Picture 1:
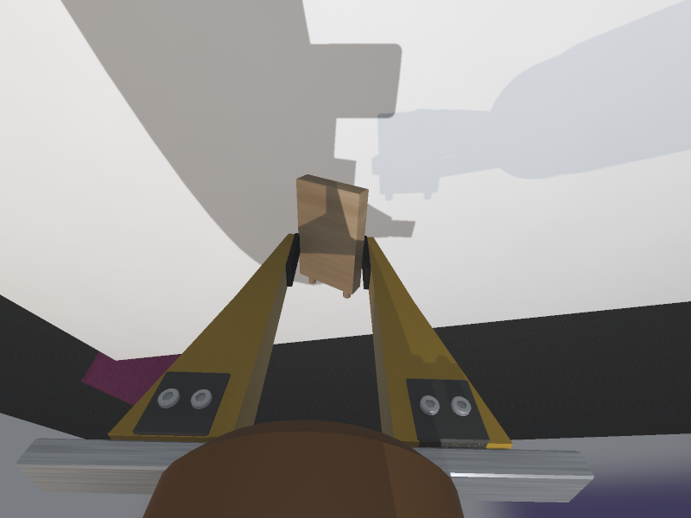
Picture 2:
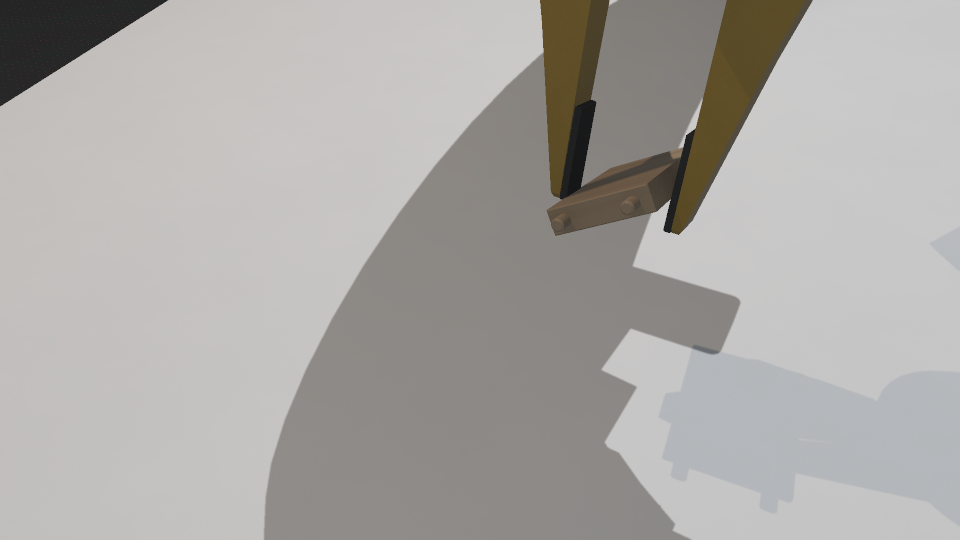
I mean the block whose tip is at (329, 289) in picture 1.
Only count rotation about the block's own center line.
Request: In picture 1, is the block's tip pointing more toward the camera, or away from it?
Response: away
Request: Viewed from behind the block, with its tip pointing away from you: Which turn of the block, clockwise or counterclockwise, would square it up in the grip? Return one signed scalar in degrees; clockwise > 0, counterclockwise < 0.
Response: -31
